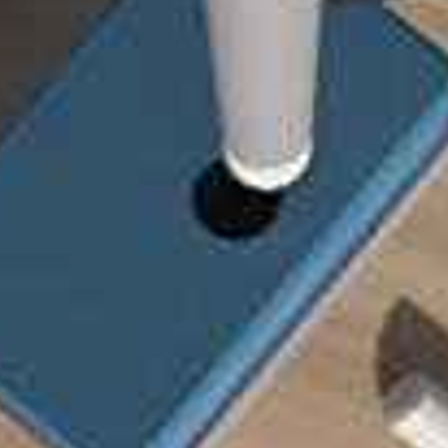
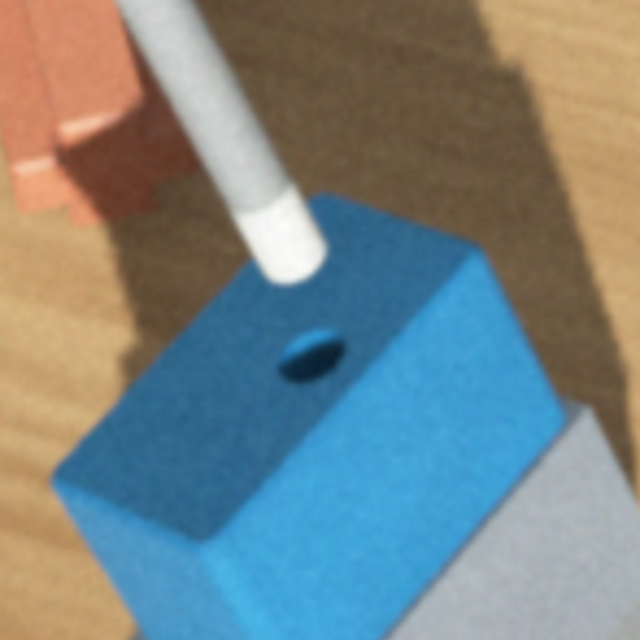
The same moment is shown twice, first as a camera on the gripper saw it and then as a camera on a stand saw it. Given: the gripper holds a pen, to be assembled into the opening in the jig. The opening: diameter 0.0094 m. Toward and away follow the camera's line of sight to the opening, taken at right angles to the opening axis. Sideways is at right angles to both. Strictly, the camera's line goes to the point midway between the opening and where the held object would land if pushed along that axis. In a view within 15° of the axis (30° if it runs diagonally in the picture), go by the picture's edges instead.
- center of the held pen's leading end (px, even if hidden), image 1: (266, 145)
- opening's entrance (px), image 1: (236, 196)
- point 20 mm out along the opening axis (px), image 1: (233, 169)
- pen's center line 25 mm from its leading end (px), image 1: (265, 106)
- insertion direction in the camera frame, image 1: [0.02, 0.12, 0.99]
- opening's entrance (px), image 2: (311, 357)
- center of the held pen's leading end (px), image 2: (297, 262)
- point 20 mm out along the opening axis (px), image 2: (251, 247)
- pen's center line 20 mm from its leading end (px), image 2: (236, 149)
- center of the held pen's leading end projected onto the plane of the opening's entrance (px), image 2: (336, 333)
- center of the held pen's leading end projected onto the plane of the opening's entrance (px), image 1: (267, 163)
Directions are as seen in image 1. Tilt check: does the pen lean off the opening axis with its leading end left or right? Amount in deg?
0°
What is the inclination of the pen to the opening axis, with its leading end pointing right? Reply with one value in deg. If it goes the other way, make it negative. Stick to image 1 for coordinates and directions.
0
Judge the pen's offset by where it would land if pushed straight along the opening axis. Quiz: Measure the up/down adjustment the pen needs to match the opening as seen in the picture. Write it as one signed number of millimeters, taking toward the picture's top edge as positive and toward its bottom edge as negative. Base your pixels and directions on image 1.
-3.3 mm
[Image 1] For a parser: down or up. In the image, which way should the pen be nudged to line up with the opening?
down
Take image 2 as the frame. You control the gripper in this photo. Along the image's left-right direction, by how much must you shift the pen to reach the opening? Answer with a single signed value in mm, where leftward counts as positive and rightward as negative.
+4.2 mm
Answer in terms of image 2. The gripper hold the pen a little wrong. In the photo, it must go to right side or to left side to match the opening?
Left side
